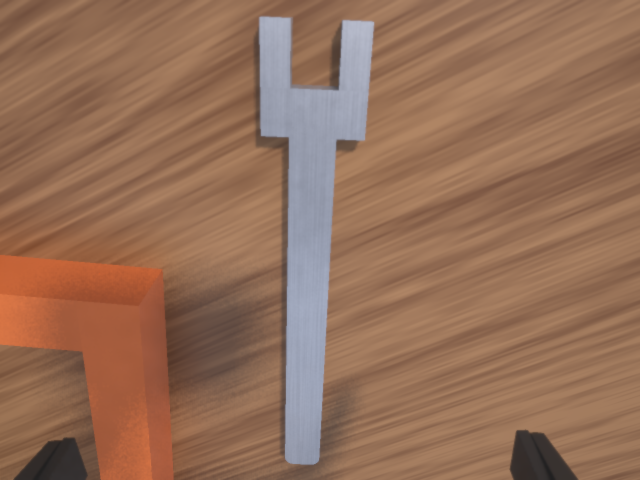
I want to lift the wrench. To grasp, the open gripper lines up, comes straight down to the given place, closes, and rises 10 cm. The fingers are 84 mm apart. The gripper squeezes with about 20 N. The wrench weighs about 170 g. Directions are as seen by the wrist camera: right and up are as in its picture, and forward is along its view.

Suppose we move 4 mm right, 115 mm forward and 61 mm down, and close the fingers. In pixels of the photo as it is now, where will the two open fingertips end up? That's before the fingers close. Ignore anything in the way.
[221, 479] and [417, 476]

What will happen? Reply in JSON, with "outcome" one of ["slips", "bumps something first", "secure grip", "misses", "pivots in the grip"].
{"outcome": "misses"}

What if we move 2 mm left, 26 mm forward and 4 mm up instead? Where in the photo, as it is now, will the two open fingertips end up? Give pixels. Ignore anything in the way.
[125, 393] and [462, 386]

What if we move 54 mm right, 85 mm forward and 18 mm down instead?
[338, 403] and [568, 399]

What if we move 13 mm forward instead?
[111, 429] and [488, 423]
